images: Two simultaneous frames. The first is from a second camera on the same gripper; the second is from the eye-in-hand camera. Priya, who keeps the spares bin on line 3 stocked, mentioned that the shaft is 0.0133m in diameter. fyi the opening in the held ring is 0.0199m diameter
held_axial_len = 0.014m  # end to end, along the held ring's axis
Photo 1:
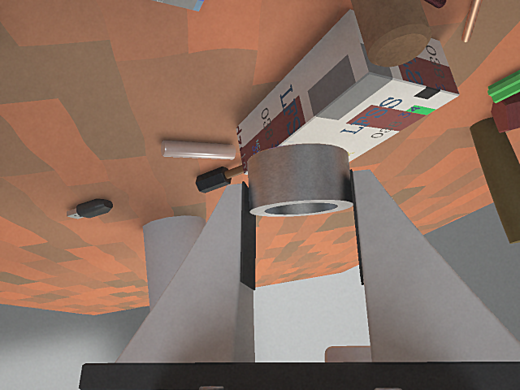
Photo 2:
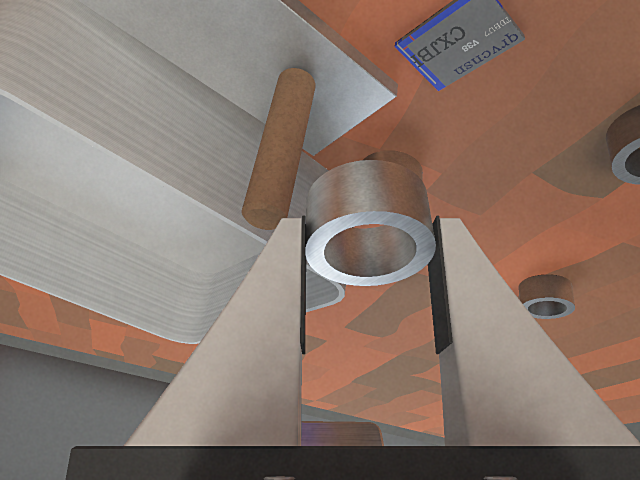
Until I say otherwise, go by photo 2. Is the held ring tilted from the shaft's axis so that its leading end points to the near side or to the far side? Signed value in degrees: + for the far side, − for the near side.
5.9
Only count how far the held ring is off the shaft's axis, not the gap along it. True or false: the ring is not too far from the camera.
True
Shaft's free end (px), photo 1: (400, 51)
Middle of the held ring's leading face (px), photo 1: (297, 158)
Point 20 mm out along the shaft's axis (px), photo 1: (429, 135)
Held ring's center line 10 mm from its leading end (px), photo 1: (299, 194)
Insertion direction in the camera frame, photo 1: [-0.17, -0.94, 0.30]
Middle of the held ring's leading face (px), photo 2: (366, 202)
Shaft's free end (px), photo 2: (263, 219)
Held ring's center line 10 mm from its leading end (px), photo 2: (368, 236)
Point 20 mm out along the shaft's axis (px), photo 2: (248, 281)
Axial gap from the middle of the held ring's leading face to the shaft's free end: 7.9 mm
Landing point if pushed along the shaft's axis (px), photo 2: (369, 175)
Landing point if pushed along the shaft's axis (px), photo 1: (291, 133)
